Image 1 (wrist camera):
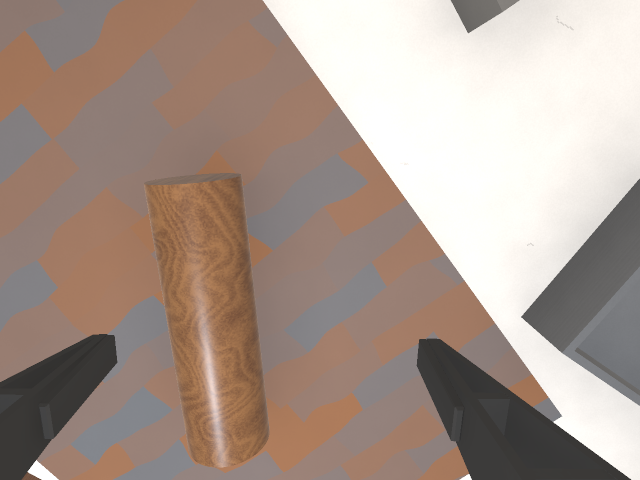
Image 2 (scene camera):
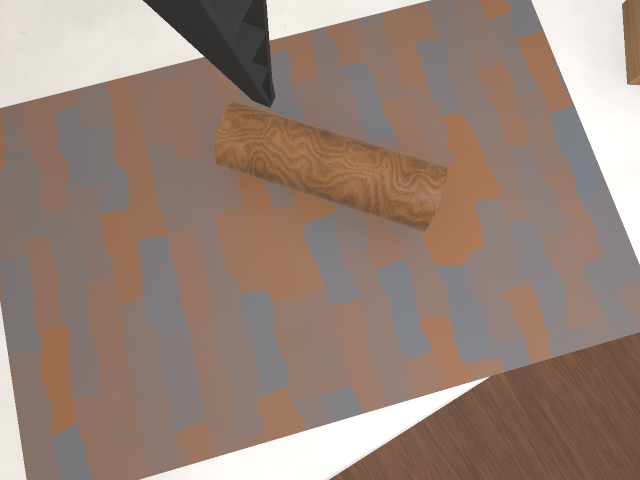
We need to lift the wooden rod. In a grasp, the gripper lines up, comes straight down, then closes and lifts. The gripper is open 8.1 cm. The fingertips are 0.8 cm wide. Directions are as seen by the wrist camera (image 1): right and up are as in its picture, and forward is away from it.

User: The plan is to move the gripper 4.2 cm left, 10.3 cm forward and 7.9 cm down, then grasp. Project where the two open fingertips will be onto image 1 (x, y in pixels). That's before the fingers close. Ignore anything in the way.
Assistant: [131, 451] and [289, 452]

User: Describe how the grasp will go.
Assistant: The fingers miss it, and close on air.

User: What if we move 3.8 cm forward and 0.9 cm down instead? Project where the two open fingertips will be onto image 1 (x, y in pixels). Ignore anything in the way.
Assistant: [168, 346] and [392, 349]

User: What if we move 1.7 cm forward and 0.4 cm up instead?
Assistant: [143, 321] and [404, 325]

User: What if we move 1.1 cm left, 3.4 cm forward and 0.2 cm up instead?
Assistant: [133, 317] and [364, 321]
